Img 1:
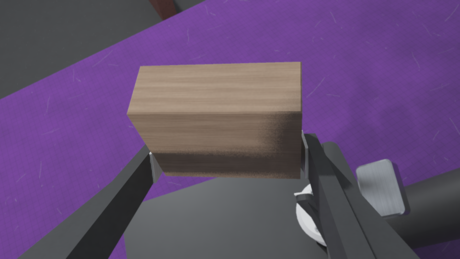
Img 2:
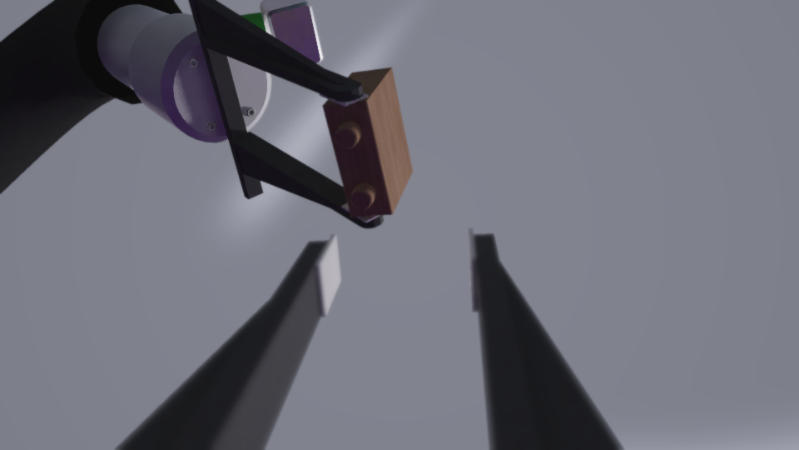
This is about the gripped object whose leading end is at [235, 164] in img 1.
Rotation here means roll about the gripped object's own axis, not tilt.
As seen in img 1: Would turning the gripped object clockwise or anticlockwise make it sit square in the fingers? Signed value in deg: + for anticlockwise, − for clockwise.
4
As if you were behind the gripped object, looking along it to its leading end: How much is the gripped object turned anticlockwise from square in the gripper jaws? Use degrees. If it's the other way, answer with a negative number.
-4
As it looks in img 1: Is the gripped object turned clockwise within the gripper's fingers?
Yes
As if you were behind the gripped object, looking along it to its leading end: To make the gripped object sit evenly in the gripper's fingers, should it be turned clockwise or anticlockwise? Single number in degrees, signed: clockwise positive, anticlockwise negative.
-4
